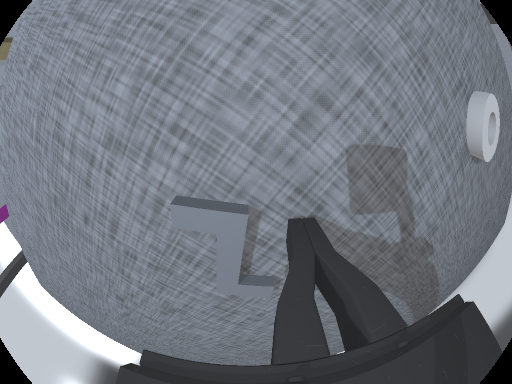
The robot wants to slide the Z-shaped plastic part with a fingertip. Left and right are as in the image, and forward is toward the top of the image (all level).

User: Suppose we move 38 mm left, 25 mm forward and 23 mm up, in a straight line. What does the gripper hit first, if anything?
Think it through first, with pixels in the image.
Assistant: Path of the gripper's tip: (300, 230) to (224, 216)
Height above the table: 6 mm to 29 mm
Nothing is in the way.
Answer: Nothing
